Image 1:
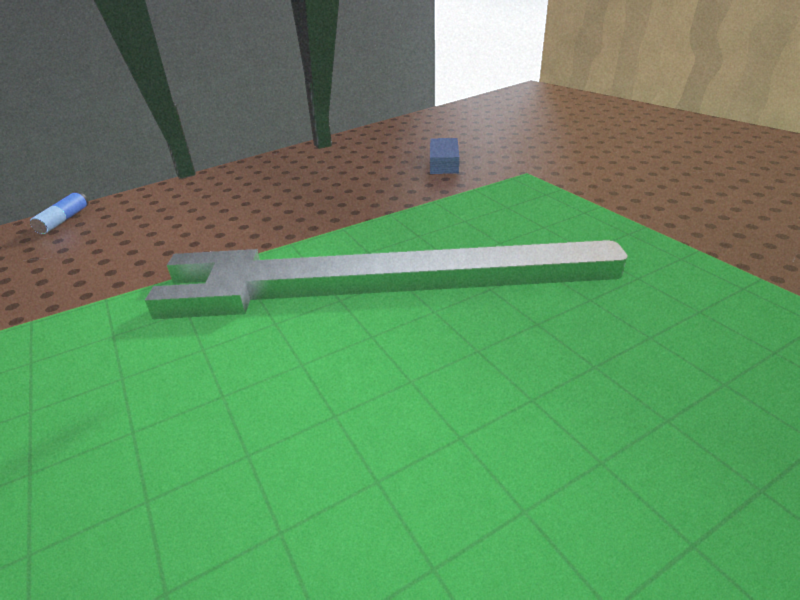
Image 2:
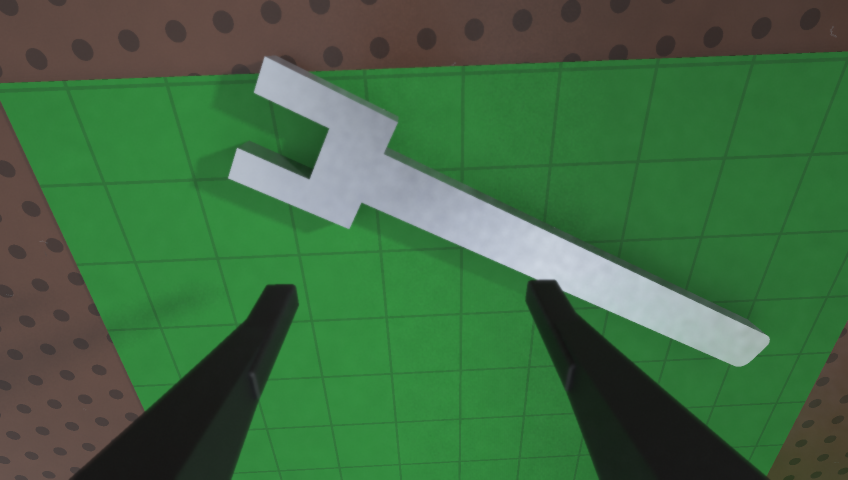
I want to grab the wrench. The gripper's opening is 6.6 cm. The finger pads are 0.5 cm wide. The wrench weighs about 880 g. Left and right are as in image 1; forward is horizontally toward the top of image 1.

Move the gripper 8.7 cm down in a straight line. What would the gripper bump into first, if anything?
The wrench
